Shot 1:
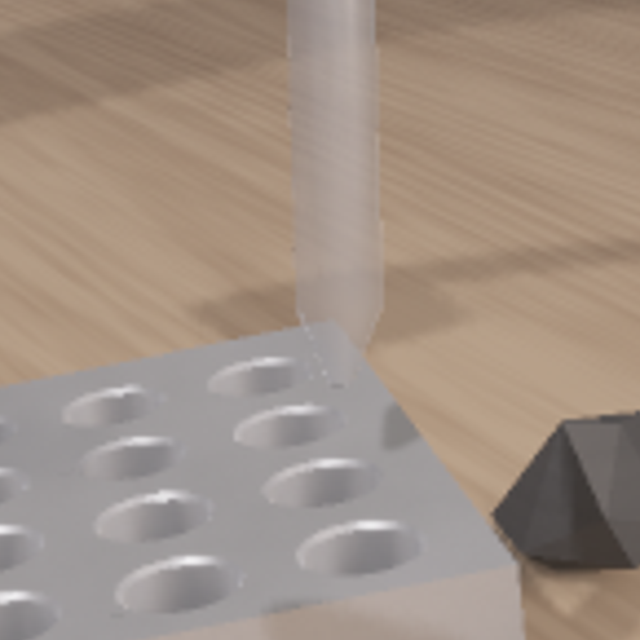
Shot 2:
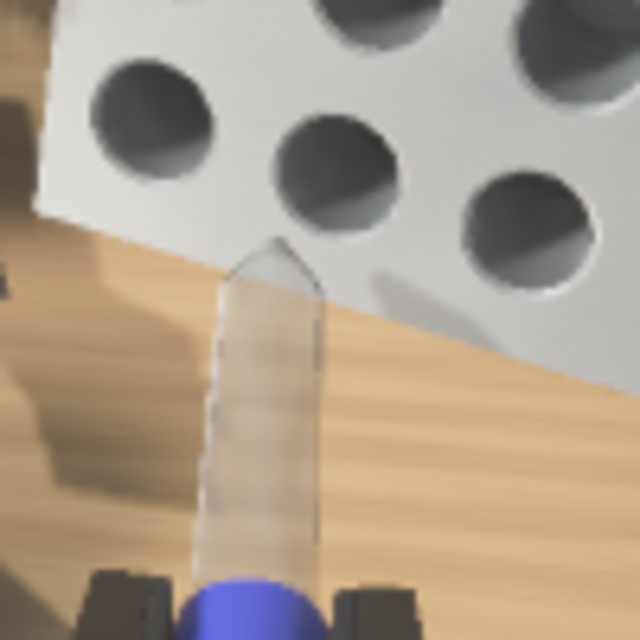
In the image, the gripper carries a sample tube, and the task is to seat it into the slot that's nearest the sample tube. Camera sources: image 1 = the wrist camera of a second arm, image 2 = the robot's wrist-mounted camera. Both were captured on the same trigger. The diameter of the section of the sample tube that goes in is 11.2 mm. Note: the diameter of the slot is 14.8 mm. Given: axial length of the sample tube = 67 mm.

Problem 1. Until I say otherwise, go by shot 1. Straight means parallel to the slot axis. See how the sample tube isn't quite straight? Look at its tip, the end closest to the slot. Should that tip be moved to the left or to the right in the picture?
Right

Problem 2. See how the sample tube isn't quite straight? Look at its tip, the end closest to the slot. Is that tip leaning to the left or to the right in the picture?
Left

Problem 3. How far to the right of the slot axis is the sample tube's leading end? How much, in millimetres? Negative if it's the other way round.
4

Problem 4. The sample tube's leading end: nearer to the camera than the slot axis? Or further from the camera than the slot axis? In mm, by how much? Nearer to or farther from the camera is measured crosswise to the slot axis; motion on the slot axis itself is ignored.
2 mm nearer

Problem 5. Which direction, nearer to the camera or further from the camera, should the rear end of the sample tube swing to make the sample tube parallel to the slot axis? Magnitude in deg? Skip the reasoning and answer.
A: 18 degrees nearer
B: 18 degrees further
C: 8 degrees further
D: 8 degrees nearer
A

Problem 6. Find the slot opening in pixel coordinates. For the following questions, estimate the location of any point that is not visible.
(322, 482)

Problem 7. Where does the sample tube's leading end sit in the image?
(341, 385)

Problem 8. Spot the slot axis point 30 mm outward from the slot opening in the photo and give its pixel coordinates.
(295, 268)

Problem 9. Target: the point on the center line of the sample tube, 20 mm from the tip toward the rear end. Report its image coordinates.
(337, 229)

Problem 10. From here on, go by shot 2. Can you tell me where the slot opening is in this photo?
(338, 178)

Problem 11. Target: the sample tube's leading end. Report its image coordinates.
(275, 245)

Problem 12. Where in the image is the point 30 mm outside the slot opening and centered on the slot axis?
(261, 282)

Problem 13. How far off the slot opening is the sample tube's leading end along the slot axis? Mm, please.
14 mm

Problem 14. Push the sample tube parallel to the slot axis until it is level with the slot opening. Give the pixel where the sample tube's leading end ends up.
(310, 199)

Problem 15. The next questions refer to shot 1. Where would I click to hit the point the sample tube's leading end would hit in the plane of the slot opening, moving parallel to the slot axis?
(353, 484)

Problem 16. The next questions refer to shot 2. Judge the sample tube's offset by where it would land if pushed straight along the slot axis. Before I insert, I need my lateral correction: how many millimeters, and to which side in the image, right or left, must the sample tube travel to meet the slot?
3 mm, right

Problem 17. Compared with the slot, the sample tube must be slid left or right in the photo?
Right

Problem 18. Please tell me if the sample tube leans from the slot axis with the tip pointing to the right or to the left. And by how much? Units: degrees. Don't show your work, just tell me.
14 degrees left
